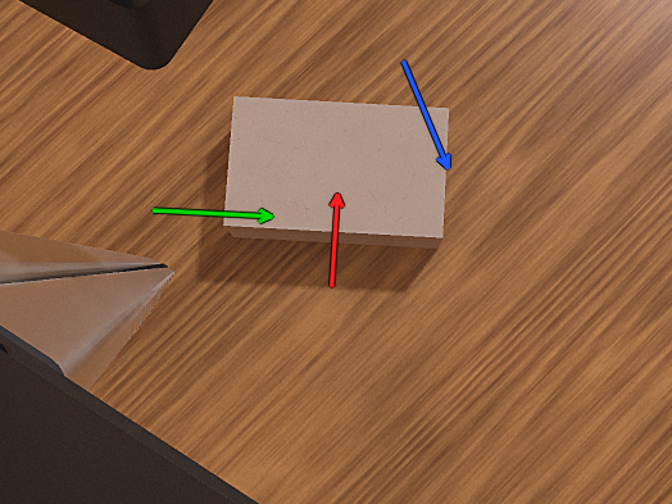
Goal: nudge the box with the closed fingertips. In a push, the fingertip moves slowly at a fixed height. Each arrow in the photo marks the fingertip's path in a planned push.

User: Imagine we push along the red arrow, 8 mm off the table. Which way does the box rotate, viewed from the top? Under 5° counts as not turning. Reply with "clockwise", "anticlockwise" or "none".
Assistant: none

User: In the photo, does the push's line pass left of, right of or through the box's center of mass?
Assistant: Through it

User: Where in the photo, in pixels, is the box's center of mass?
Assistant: (338, 174)

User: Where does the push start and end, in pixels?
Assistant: From (331, 285) to (337, 195)
